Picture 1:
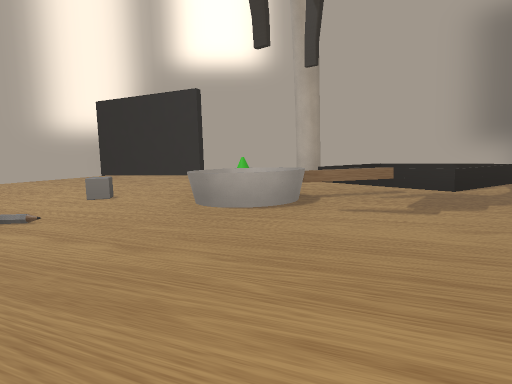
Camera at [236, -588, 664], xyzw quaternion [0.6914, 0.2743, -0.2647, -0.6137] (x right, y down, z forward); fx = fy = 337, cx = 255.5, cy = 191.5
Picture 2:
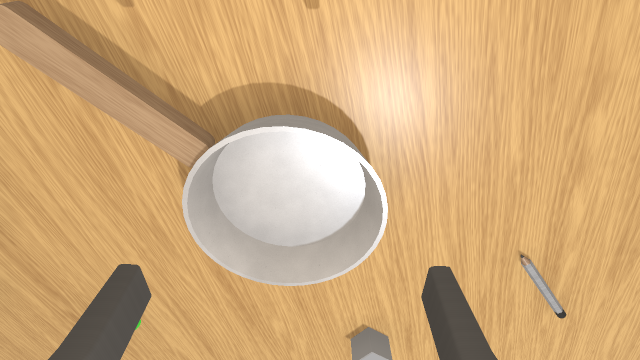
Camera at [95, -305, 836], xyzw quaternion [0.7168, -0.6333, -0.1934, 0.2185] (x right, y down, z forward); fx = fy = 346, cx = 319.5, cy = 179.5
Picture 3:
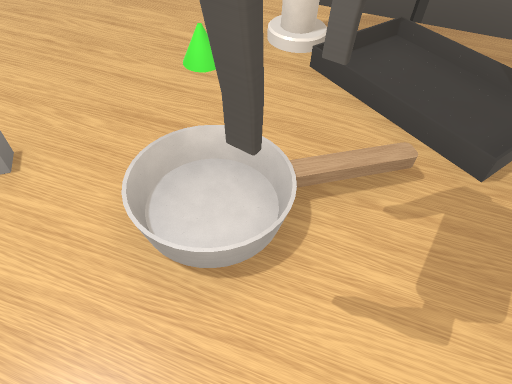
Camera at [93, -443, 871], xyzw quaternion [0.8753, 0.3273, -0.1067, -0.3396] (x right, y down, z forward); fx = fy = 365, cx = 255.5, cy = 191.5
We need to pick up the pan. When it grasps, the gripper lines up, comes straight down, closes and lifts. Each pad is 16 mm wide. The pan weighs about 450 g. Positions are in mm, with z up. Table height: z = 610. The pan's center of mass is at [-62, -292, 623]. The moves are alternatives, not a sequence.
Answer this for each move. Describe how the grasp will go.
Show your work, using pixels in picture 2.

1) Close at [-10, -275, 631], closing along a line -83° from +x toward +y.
Open fingertips: [188, 132] and [321, 133]
Their height above the table: 21 mm
Way in: a finger hits the pan at [332, 138].
Answer: A finger hits the pan on the way in.

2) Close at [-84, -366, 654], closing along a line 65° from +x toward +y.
Open fingertips: [322, 226] and [417, 271]
Their height above the table: 44 mm
Way in: clear.
Between the pads: nothing. They close 6 mm short of it.
Answer: The fingers miss it, and close on air.
